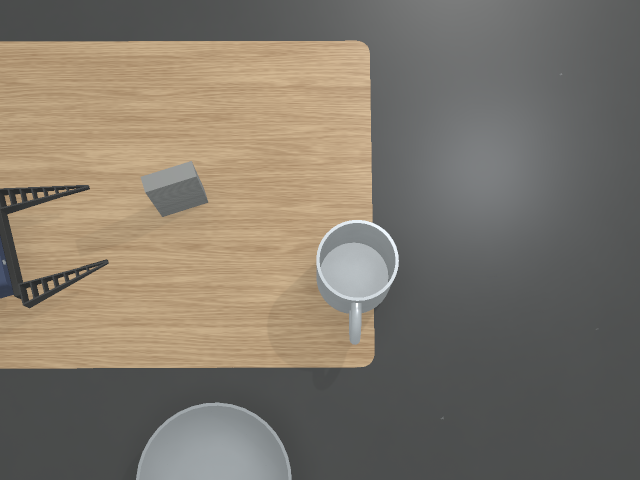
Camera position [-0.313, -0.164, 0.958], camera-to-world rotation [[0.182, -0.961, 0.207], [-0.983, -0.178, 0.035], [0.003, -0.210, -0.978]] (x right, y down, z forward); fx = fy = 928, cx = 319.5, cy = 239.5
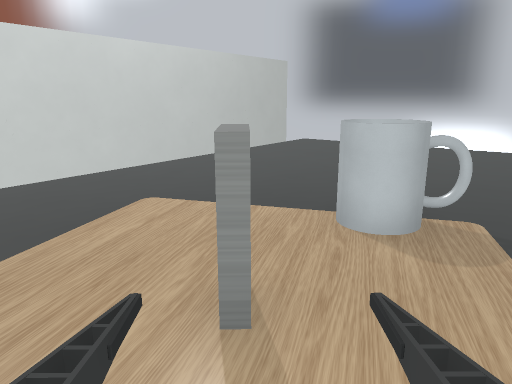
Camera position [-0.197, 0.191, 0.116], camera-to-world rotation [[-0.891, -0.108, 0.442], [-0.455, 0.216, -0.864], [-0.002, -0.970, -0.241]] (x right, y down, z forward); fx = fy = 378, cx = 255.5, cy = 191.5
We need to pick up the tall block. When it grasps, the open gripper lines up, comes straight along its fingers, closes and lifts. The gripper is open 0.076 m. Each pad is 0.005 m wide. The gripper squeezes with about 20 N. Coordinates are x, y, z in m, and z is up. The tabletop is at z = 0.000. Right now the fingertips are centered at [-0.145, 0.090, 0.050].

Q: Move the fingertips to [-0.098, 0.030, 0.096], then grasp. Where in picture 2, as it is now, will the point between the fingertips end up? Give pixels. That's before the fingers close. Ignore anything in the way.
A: [225, 138]

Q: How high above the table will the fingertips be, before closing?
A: 0.096 m

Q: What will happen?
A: It's held firmly, and lifts cleanly.

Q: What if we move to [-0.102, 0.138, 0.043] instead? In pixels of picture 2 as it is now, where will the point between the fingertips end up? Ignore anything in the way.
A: [38, 366]

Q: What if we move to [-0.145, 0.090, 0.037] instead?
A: [256, 333]

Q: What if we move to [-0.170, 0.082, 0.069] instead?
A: [338, 251]

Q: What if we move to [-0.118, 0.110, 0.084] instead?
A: [143, 208]

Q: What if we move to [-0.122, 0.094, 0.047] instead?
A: [192, 297]
